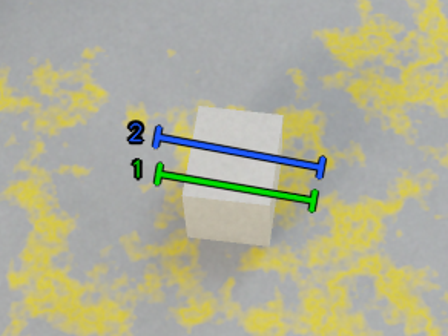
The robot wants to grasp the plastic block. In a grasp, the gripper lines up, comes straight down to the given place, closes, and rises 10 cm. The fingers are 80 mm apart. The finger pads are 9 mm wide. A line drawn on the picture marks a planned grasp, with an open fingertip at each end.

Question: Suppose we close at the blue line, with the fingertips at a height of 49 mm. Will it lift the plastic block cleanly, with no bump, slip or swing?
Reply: No.
